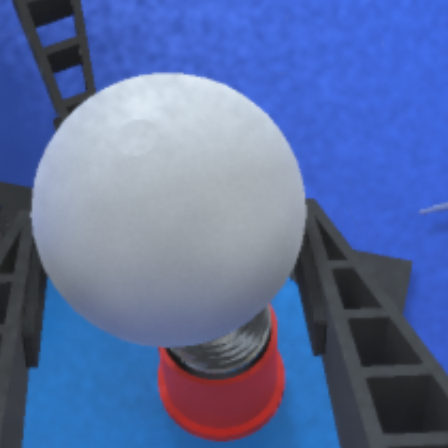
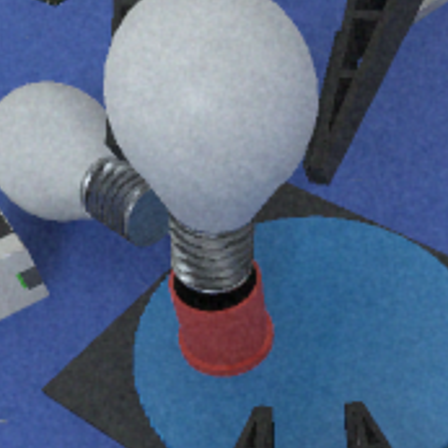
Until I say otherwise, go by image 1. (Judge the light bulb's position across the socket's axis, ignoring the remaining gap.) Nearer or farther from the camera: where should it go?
farther
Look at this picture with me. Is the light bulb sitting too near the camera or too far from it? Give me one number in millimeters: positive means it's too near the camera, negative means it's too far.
+1.5 mm
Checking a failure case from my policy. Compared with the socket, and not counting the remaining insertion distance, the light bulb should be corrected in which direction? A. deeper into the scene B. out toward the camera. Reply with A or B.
A
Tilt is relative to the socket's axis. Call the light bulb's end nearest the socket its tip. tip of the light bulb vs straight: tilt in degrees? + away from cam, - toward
+4°
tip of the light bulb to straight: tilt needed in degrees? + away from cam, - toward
-4°
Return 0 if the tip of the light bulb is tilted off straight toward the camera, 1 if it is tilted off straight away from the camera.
1
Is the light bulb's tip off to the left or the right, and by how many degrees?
The right, 8°
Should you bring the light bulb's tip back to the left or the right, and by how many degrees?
The left, 8°
